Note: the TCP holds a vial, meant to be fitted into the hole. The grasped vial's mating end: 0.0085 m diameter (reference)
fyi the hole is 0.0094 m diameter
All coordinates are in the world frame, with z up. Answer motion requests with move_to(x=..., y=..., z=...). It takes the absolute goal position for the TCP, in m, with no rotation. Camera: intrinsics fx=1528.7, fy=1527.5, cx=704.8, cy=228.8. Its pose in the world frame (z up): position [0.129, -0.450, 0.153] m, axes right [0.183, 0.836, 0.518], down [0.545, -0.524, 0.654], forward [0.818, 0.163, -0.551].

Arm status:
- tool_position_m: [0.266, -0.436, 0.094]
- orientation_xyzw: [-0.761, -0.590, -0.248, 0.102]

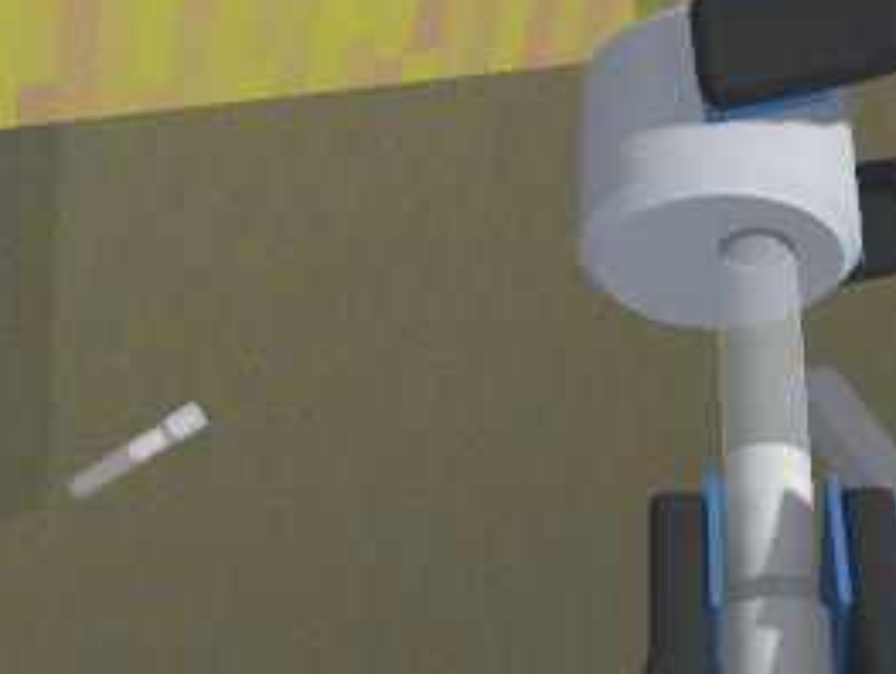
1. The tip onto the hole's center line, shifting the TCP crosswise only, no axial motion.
move_to(x=0.281, y=-0.438, z=0.093)
